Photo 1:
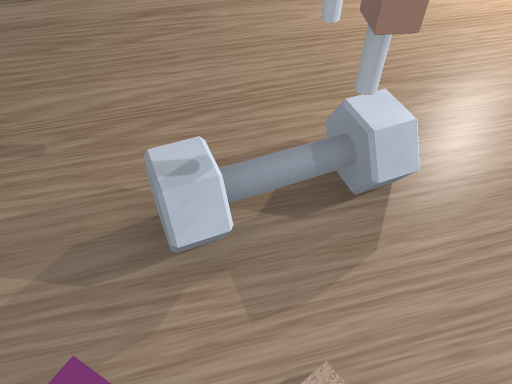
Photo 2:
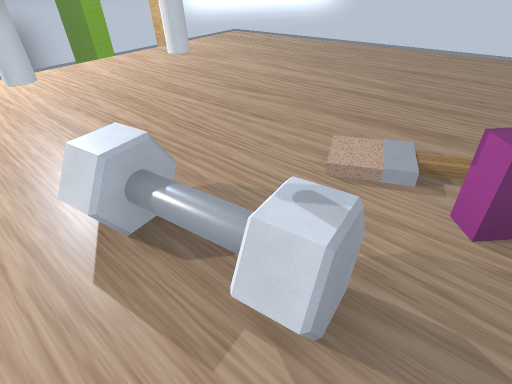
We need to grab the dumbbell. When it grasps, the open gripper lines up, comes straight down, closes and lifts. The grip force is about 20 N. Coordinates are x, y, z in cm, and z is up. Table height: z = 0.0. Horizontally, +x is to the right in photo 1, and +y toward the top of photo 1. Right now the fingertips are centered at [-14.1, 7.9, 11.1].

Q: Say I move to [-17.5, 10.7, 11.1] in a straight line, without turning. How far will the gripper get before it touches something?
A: All the way
